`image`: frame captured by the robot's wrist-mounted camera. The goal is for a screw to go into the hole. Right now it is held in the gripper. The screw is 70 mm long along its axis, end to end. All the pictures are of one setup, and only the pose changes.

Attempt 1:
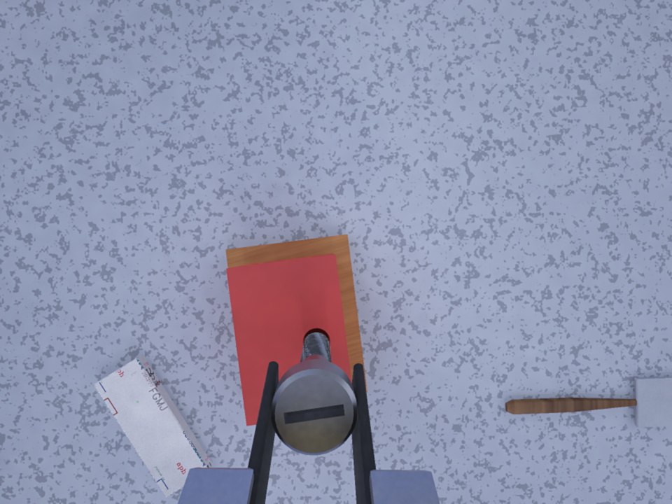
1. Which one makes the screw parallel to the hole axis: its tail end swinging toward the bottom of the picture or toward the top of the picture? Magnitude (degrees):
0 degrees

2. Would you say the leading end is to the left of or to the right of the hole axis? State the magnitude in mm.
0.0 mm
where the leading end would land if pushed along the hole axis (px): (316, 341)
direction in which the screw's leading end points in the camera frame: [-0.04, 0.00, 1.00]

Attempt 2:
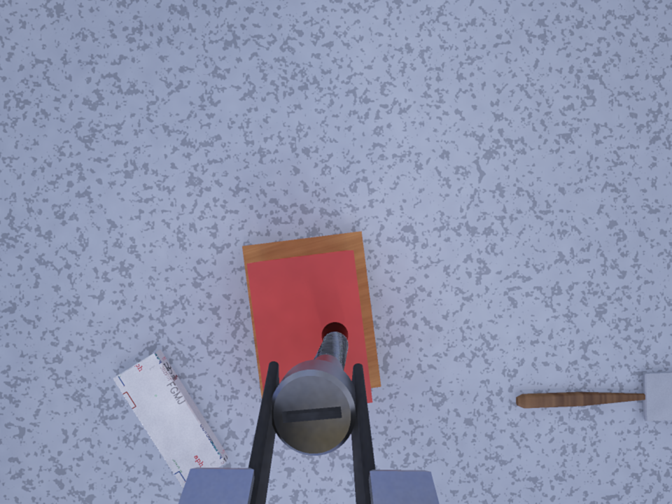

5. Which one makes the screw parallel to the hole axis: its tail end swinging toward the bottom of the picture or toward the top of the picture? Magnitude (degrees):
0 degrees

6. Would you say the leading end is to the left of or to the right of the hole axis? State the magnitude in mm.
left, 0.2 mm
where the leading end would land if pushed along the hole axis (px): (334, 338)
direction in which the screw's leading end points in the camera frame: [0.09, -0.01, 1.00]

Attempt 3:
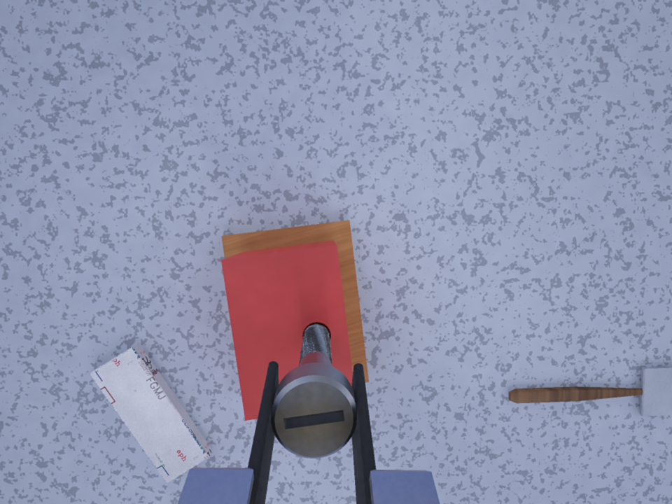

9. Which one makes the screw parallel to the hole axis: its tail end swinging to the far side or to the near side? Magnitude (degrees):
0 degrees

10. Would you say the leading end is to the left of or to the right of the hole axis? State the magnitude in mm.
left, 0.2 mm
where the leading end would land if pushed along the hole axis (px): (316, 336)
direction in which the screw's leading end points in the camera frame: [-0.04, -0.08, 1.00]

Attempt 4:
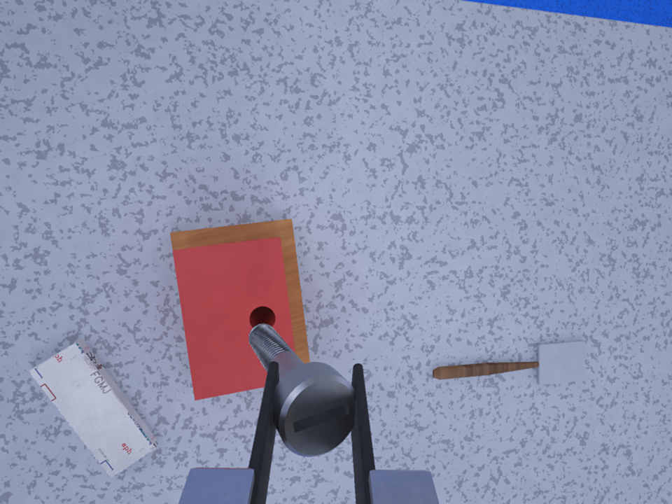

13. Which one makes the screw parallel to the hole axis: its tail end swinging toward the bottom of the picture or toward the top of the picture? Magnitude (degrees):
up, 4 degrees

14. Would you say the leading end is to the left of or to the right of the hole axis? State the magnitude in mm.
left, 0.2 mm
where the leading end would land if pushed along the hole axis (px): (262, 323)
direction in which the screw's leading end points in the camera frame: [-0.41, -0.10, 0.91]

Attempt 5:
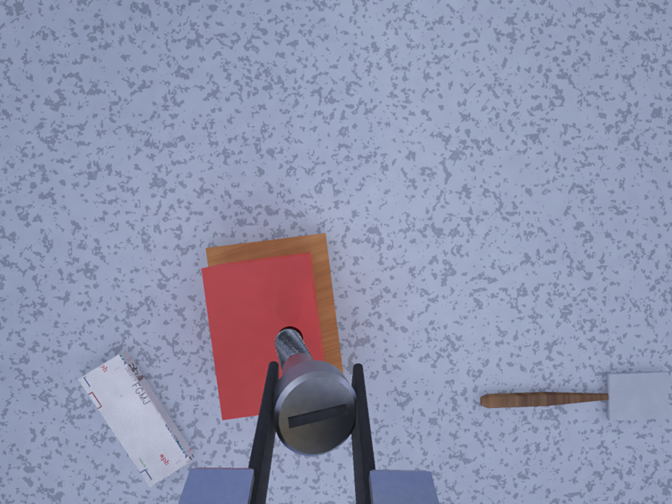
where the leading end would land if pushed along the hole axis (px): (290, 333)
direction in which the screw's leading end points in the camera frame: [-0.24, -0.04, 0.97]

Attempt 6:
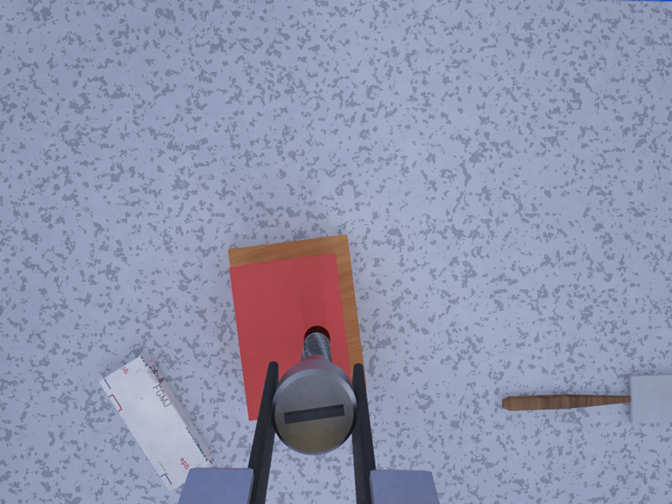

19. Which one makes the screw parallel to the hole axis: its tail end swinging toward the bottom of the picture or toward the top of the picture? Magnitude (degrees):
0 degrees

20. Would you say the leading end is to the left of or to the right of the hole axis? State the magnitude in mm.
0.0 mm
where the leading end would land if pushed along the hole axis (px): (317, 338)
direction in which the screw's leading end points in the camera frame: [-0.04, 0.00, 1.00]

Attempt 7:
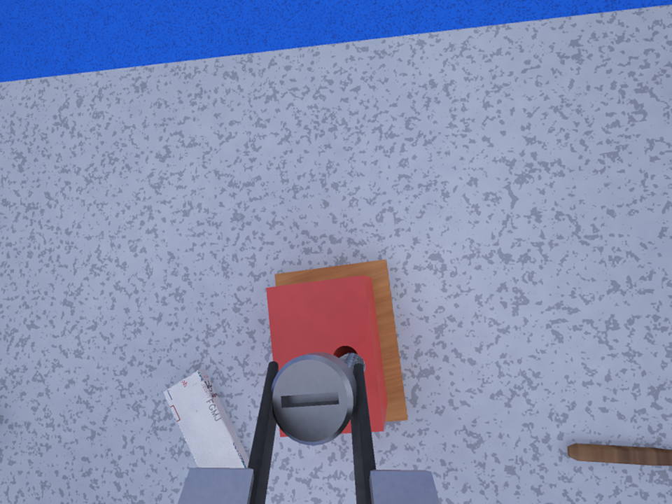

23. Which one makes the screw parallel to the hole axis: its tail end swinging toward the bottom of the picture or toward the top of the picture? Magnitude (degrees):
down, 4 degrees

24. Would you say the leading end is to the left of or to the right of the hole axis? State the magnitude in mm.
right, 5.4 mm
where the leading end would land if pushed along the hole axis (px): (356, 360)
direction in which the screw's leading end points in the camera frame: [0.20, 0.17, 0.96]

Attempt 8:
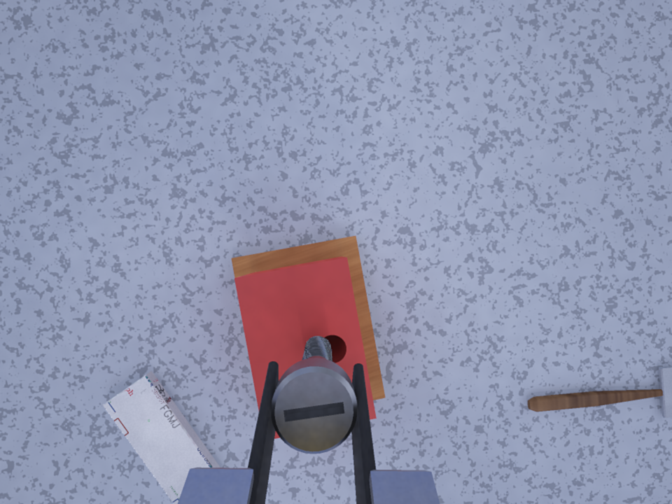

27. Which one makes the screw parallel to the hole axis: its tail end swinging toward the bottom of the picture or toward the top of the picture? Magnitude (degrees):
down, 1 degree

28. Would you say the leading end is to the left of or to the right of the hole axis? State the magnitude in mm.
left, 6.5 mm
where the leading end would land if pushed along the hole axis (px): (317, 348)
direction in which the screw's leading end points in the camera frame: [-0.04, 0.03, 1.00]
